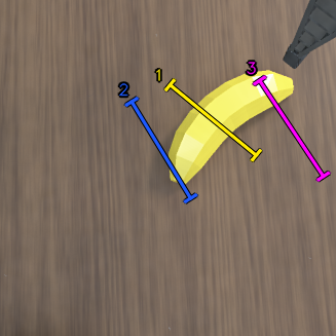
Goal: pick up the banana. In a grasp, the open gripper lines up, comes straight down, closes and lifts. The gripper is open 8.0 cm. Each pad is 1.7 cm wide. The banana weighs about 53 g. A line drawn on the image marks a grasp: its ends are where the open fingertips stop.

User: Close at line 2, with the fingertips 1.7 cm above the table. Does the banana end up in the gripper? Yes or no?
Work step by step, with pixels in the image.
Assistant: Open fingertips: [131, 101] and [190, 198]
Way in: clear.
The fingers overlap it by 0.5 cm from their tips.
They meet a corner or a slope.
That's too steep for friction to hold.
Answer: No
